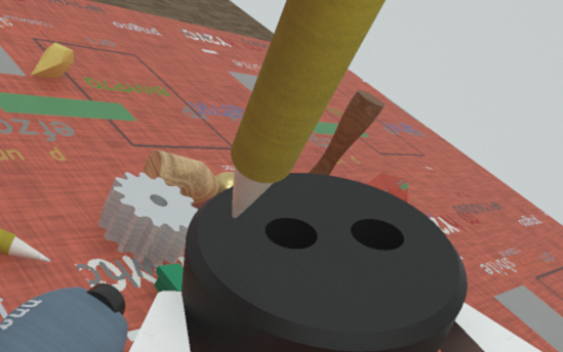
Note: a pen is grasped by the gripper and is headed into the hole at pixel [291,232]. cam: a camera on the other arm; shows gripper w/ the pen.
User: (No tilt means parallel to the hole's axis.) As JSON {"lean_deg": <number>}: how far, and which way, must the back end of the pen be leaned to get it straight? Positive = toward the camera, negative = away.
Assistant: {"lean_deg": -21}

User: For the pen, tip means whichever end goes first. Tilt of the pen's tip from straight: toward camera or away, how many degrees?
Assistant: Away, 21°

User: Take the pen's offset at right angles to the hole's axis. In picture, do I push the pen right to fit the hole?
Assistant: Yes

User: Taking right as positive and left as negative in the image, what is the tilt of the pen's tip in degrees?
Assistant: -10°

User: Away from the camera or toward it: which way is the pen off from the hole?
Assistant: toward

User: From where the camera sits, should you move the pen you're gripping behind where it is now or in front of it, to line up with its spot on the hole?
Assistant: Behind
